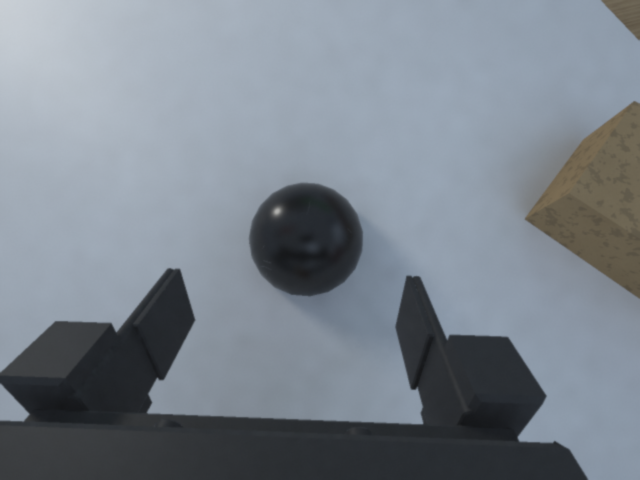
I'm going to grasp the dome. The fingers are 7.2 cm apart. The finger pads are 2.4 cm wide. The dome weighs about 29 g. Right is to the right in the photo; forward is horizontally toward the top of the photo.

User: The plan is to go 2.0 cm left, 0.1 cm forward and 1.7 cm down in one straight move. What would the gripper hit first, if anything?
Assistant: Nothing
